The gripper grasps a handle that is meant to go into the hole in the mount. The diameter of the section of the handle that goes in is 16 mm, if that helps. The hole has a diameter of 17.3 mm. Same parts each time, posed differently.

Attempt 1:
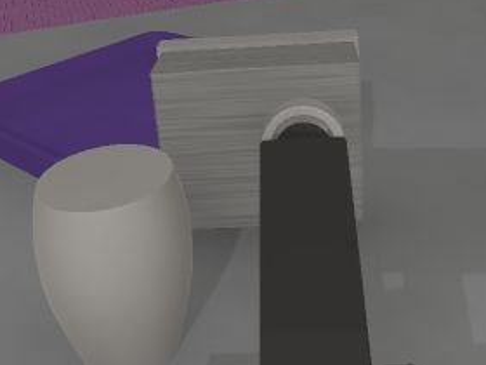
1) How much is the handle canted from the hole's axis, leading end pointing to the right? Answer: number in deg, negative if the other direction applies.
0
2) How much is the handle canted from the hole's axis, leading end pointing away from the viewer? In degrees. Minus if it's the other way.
0
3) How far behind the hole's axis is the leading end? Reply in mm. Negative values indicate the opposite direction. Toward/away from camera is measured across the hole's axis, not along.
0.0
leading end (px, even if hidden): [303, 146]
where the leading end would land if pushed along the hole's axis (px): [303, 145]

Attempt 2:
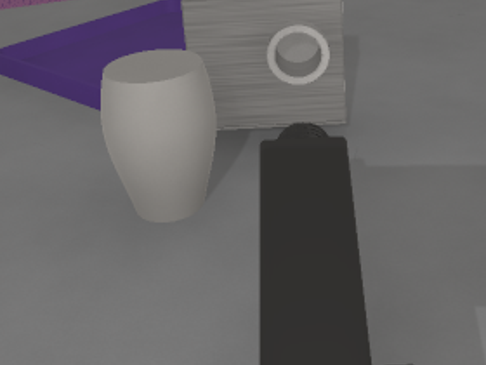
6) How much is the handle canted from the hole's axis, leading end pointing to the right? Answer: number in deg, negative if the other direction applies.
0
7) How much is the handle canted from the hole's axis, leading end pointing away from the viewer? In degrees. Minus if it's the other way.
0
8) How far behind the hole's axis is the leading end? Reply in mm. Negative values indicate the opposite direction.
4.8
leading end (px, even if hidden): [303, 146]
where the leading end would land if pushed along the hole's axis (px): [299, 68]

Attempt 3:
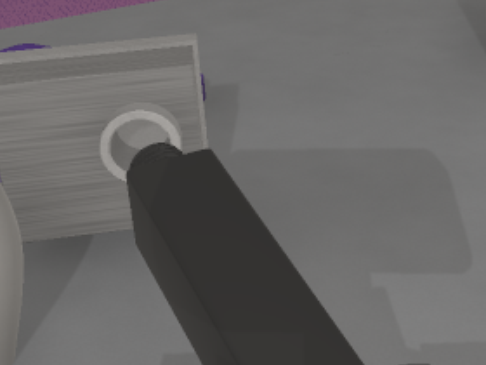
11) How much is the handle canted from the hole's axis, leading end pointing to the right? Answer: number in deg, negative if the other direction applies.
-17
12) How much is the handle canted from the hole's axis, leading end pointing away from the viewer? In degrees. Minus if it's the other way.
4
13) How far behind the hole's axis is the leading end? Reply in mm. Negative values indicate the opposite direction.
-1.1
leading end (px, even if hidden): [156, 168]
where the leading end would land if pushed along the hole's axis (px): [158, 146]

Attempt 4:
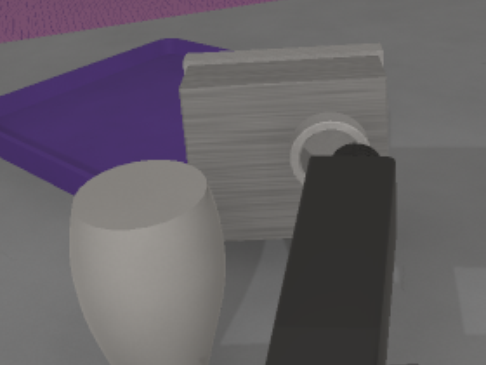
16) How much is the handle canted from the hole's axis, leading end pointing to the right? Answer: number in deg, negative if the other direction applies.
9
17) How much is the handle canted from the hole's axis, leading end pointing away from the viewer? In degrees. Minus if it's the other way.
6
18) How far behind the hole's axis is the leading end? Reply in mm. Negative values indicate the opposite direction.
2.4
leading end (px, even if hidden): [356, 168]
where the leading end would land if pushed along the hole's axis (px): [355, 163]

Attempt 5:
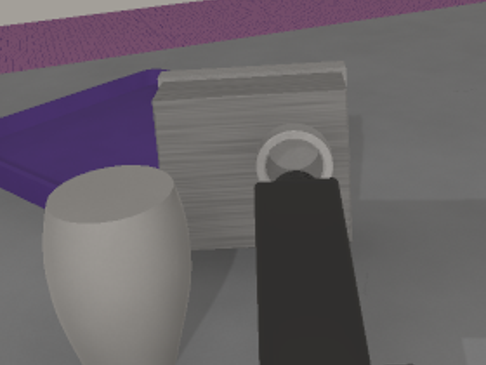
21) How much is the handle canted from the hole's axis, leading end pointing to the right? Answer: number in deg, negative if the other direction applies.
-1
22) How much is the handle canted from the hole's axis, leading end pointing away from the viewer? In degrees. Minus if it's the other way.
6
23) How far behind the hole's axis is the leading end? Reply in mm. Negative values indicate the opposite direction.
3.3
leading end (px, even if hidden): [295, 195]
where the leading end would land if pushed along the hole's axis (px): [294, 177]

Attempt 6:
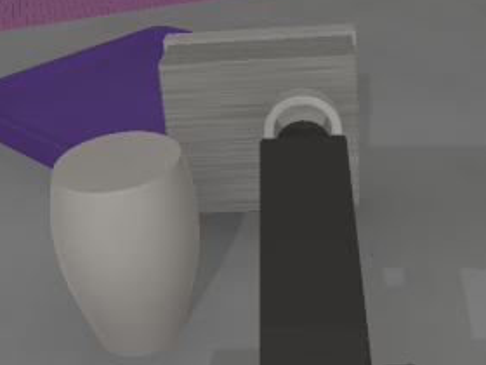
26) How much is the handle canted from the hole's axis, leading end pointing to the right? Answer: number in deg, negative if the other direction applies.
0
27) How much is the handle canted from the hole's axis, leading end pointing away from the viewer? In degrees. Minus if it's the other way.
0
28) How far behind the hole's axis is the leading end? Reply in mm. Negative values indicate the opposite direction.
-2.1
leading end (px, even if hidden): [303, 144]
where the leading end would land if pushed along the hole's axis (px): [302, 126]
